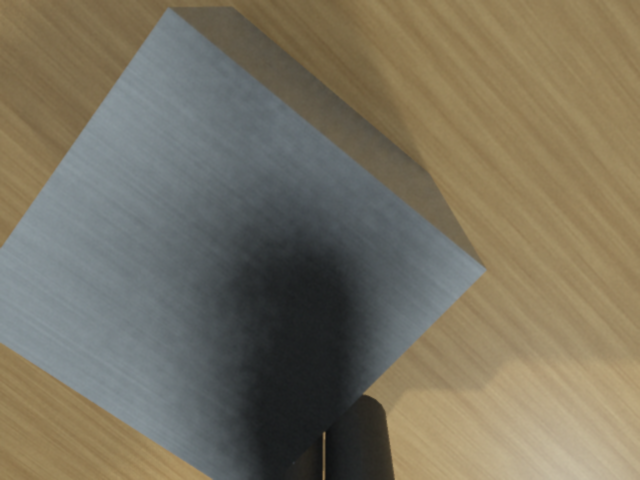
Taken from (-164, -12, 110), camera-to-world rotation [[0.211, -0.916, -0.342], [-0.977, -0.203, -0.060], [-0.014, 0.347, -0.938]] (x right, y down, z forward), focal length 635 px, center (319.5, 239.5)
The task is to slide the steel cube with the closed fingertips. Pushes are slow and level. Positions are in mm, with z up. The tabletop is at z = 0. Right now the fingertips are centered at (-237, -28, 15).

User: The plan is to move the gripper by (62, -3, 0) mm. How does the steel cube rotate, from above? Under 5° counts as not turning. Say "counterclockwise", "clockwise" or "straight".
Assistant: counterclockwise
